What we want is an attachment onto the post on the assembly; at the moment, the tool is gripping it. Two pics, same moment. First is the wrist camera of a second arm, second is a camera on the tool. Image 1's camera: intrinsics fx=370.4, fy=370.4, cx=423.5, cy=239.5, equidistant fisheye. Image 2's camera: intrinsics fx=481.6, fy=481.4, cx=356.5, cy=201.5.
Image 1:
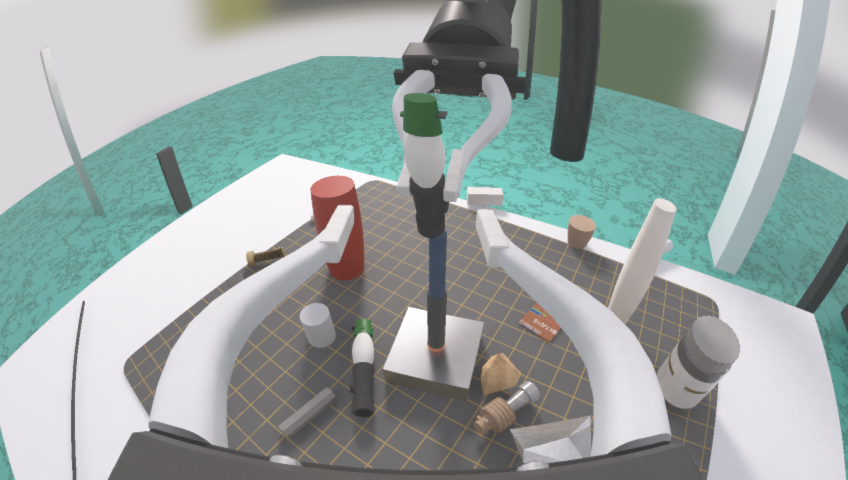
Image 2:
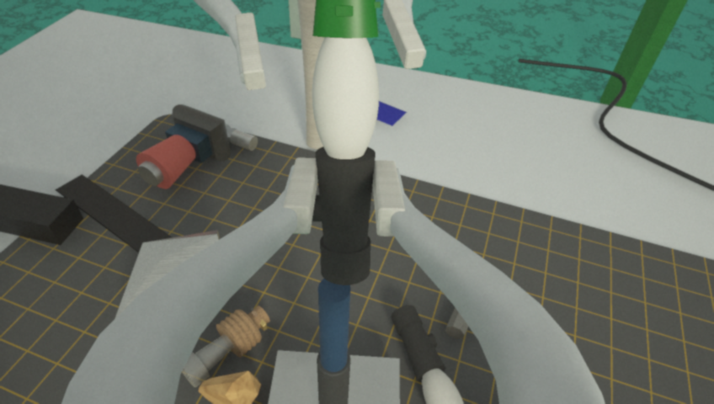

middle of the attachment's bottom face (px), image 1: [431, 226]
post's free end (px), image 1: [437, 233]
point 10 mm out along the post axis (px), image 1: [438, 220]
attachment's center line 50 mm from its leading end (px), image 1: [426, 169]
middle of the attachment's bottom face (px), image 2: [345, 271]
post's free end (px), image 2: [334, 288]
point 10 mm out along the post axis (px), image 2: [334, 271]
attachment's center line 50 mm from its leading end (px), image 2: [345, 127]
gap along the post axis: 6.4 mm
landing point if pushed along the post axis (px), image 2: [345, 282]
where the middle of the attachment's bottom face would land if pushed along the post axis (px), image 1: [431, 235]
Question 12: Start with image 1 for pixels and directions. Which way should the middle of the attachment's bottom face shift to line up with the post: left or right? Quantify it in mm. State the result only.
right, 4.1 mm
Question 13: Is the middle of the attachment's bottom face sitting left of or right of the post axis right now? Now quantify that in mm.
left, 4.1 mm
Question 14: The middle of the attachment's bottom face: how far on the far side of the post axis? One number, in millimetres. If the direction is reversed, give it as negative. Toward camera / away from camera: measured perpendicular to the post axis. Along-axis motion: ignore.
-1.9
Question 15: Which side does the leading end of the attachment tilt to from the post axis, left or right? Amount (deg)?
right, 2 degrees
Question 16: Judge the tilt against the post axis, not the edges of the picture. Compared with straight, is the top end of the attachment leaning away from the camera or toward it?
Toward
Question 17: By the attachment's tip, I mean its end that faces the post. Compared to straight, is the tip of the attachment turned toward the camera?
No
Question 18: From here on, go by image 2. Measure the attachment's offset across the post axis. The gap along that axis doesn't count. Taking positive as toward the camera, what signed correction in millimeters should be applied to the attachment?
+2.6 mm
